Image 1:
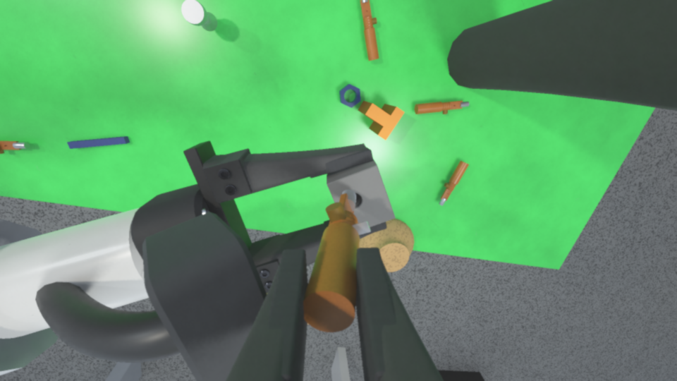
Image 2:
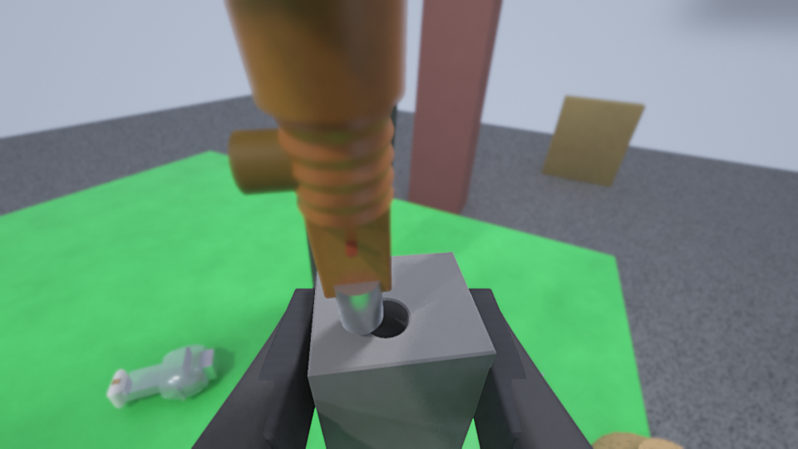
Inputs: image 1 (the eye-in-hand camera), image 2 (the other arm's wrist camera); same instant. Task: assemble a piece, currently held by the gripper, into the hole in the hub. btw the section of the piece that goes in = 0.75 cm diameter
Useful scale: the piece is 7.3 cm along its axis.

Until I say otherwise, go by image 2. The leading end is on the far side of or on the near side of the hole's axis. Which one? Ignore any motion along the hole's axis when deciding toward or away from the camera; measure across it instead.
Near side

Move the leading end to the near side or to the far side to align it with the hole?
Far side

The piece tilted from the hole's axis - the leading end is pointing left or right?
Right

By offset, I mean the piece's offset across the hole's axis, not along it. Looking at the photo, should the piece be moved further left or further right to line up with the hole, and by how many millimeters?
Further right, 4.3 mm

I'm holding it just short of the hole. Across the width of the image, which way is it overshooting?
To the left.

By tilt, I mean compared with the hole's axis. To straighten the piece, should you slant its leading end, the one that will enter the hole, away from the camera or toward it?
toward

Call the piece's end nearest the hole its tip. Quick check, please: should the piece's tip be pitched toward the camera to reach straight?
Yes
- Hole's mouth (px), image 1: [353, 200]
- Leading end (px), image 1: [348, 196]
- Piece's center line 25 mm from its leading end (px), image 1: [344, 220]
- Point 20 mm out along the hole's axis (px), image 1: [357, 218]
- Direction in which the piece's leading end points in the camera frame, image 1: [0.10, -0.37, 0.92]
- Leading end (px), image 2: [362, 315]
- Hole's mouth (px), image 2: [386, 316]
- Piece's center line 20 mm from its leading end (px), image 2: [351, 236]
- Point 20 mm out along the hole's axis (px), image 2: [387, 230]
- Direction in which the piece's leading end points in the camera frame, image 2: [-0.01, 0.72, 0.69]
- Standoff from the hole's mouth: 2.7 mm
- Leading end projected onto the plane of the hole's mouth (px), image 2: [362, 325]
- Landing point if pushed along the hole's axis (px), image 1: [348, 194]
